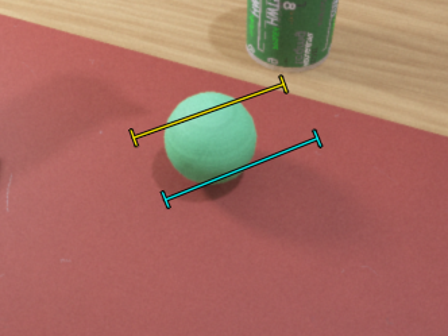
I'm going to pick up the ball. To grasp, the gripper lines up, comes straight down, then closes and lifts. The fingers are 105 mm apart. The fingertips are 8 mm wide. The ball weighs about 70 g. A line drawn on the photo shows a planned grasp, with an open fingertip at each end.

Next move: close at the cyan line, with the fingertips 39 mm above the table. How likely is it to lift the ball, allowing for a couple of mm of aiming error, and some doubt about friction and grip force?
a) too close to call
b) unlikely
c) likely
b
